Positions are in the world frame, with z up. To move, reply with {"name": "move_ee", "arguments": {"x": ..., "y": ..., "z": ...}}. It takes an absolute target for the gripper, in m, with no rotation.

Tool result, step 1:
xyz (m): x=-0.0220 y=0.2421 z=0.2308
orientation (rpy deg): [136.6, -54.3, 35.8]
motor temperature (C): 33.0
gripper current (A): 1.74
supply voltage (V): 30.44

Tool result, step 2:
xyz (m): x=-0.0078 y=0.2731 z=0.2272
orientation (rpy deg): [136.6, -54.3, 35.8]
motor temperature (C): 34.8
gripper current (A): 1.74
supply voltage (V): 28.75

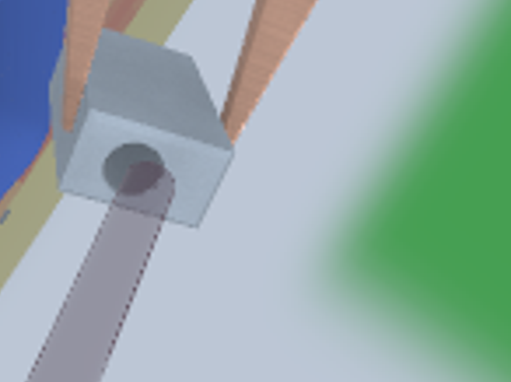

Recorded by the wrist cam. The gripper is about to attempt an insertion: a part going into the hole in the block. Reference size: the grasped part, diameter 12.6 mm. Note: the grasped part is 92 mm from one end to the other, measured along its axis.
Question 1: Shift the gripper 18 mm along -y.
{"name": "move_ee", "arguments": {"x": -0.0078, "y": 0.2551, "z": 0.2272}}
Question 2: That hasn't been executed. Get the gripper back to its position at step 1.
{"name": "move_ee", "arguments": {"x": -0.0220, "y": 0.2421, "z": 0.2308}}
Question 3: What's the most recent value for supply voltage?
28.75 V
